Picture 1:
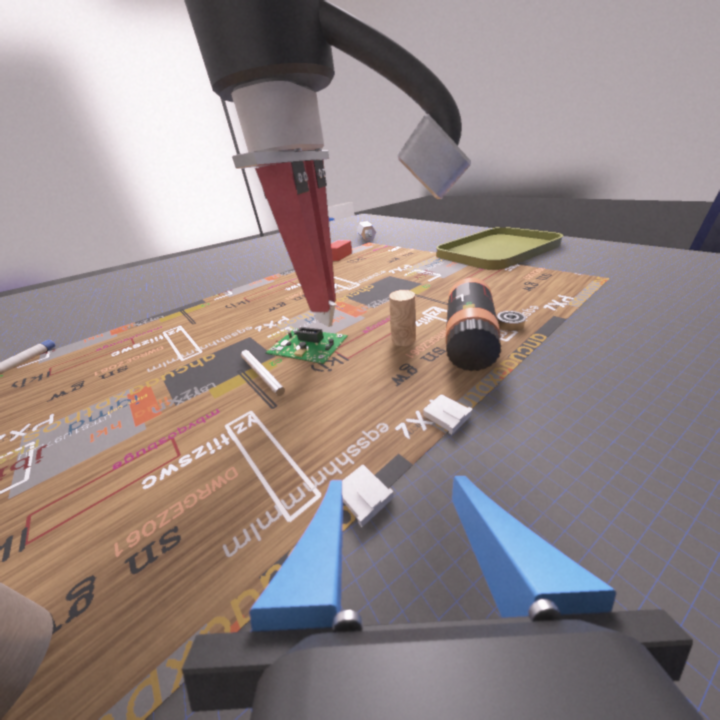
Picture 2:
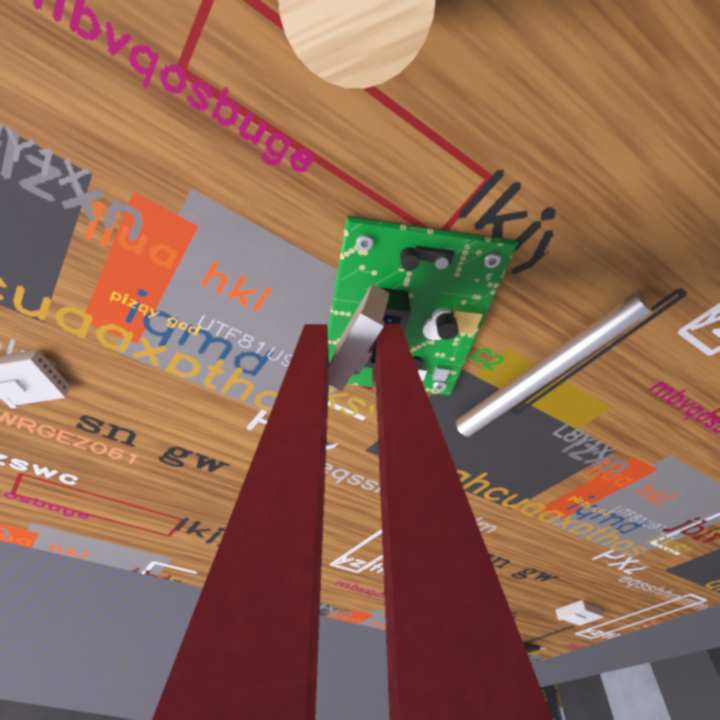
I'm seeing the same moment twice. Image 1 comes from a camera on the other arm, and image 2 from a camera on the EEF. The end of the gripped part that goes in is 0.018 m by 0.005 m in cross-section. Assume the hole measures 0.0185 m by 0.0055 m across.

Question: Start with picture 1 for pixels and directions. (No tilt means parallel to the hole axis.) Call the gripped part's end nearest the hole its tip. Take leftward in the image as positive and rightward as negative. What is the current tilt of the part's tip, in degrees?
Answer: 18°
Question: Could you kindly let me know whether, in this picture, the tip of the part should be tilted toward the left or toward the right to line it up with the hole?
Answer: The tip should be tilted toward the right.
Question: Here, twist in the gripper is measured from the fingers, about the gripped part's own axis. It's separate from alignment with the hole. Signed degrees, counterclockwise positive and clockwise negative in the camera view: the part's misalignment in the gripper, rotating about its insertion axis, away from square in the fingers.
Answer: -28°
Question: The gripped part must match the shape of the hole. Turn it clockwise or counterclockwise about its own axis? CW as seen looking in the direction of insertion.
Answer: counterclockwise
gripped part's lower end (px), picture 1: x=323, y=322
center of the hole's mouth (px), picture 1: x=308, y=330
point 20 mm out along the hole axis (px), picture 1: x=303, y=309
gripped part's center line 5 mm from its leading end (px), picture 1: x=324, y=317
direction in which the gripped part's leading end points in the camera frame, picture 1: [-0.19, 0.86, 0.48]
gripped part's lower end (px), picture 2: x=364, y=316
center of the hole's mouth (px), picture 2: x=385, y=340
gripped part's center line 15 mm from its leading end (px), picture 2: x=354, y=342
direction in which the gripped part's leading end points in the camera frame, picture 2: [0.16, -0.48, 0.86]
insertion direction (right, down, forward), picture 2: [0.00, -0.70, 0.72]
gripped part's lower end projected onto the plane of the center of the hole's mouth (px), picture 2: x=363, y=305
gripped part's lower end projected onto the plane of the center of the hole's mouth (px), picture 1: x=324, y=327
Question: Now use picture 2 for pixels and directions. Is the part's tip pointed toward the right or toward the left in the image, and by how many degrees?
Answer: Toward the right, 8°
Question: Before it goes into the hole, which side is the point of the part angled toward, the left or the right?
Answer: It's angled toward the right.
